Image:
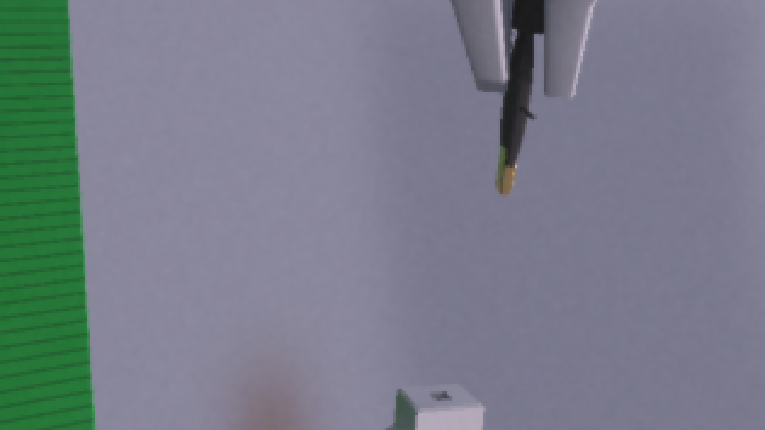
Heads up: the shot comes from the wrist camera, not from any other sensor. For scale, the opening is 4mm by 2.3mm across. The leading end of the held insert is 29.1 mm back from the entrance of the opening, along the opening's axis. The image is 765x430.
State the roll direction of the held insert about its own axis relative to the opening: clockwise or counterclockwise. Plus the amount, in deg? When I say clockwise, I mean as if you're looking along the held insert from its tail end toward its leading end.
Can't tell exactly from this view: somewhere between 13 degrees clockwise and 34 degrees counterclockwise. I'd look again from closer, or from another side.
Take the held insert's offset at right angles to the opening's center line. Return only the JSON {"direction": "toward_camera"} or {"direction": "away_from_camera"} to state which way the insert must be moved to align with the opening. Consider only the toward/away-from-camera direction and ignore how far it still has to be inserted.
{"direction": "toward_camera"}
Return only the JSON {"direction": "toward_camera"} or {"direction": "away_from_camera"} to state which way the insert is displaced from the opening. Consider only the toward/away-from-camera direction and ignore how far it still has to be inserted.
{"direction": "away_from_camera"}
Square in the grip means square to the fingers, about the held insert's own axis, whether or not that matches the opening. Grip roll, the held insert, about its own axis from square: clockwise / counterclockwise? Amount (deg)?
Unclear from this view: probably between 9 degrees clockwise and 38 degrees counterclockwise. I'd look again from closer, or from another side.
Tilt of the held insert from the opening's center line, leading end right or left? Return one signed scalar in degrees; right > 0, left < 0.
-3
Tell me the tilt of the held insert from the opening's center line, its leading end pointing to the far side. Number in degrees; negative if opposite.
11
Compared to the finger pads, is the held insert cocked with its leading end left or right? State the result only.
Left
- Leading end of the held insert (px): x=503, y=192
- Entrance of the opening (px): x=440, y=395
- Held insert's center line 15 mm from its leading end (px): x=517, y=93
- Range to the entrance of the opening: 14.0 cm
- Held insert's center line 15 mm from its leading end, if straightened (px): x=511, y=91
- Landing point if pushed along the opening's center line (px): x=485, y=390
